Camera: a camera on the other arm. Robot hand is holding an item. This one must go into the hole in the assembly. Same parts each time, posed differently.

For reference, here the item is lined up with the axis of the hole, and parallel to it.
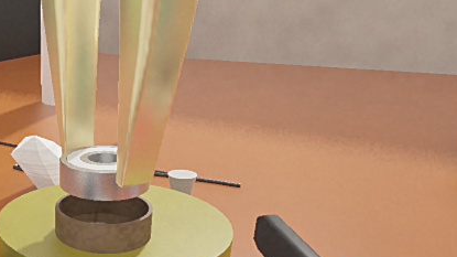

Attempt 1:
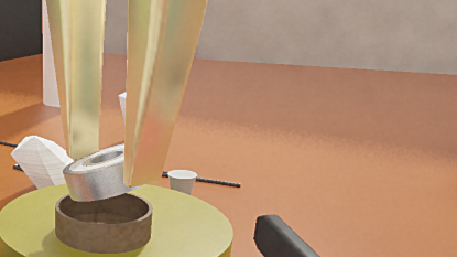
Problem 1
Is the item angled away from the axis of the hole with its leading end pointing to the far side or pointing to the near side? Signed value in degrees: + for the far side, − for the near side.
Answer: -5
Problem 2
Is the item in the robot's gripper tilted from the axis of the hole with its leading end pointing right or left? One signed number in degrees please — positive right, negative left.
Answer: +18
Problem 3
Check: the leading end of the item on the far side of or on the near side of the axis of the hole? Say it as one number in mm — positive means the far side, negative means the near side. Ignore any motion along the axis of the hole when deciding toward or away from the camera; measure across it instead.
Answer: -7.1

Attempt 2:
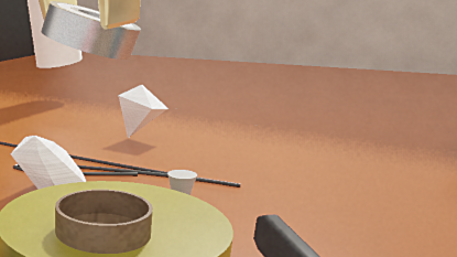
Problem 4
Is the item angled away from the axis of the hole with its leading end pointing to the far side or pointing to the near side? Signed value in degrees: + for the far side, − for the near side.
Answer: +2
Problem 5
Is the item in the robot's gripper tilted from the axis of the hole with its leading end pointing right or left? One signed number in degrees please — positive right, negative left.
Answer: -18
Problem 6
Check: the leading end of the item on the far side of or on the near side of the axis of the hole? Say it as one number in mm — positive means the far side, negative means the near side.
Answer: +8.6
